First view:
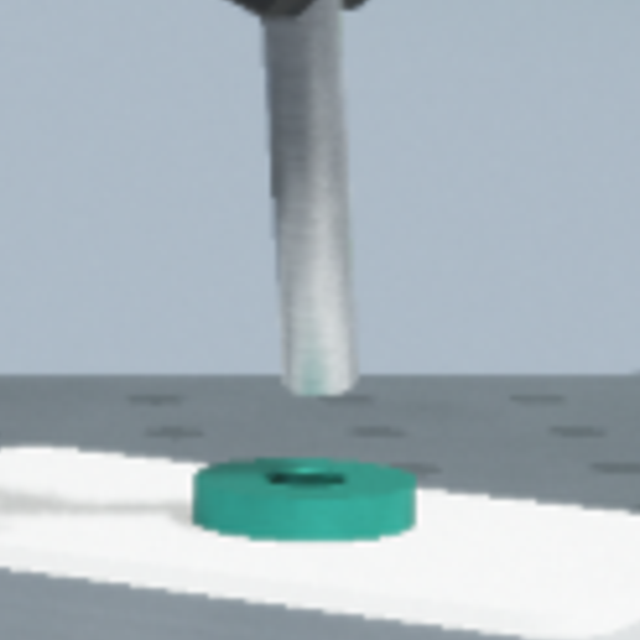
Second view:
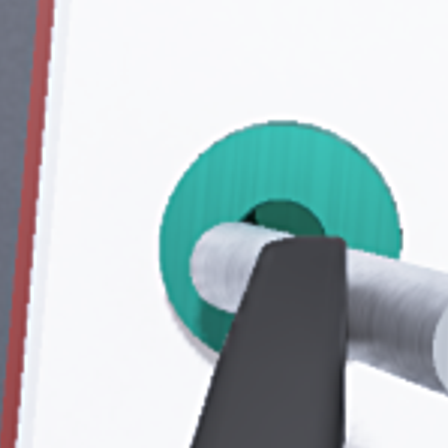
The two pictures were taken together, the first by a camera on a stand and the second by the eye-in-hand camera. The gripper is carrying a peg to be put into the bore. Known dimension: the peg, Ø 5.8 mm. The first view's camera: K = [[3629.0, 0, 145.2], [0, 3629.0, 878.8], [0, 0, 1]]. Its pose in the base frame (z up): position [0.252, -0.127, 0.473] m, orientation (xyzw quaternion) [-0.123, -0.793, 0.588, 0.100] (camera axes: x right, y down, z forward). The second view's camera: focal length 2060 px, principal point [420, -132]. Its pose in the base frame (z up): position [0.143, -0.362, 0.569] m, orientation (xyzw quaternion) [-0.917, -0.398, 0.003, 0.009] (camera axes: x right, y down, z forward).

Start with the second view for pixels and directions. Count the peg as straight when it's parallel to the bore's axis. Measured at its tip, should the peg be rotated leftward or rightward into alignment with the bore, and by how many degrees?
Rightward, 21.4°
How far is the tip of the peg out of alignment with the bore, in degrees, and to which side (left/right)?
21.4 degrees, left
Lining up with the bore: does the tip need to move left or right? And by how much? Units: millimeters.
right, 2.7 mm
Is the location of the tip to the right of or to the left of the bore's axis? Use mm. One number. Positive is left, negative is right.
2.7
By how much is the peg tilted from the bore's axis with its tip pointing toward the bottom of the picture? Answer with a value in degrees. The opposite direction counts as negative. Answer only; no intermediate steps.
4.2
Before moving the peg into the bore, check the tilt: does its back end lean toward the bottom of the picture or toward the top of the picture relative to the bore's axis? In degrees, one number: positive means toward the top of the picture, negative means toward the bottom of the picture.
4.2
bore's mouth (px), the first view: [304, 477]
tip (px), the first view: [320, 377]
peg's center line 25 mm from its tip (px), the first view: [304, 78]
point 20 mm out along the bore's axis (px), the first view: [311, 215]
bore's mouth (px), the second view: [279, 247]
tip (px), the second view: [232, 265]
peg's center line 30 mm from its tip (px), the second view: [388, 314]
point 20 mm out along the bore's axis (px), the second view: [257, 301]
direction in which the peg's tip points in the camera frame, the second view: [-0.37, 0.09, 0.93]
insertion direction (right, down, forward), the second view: [0.00, 0.02, 1.00]
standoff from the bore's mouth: 7.4 mm
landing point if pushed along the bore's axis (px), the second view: [242, 247]
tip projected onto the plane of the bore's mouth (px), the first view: [318, 472]
